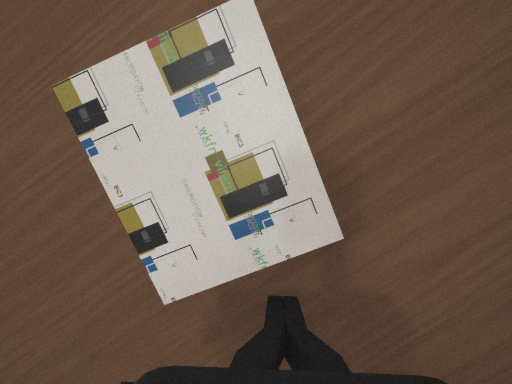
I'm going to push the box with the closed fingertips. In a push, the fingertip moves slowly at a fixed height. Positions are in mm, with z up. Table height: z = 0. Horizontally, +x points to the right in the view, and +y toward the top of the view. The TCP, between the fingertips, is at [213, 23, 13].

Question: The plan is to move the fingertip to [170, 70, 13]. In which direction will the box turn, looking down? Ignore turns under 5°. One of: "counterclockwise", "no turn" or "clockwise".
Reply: clockwise

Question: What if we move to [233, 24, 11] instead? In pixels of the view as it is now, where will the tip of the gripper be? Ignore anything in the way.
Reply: [321, 306]

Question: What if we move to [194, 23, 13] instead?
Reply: [247, 308]
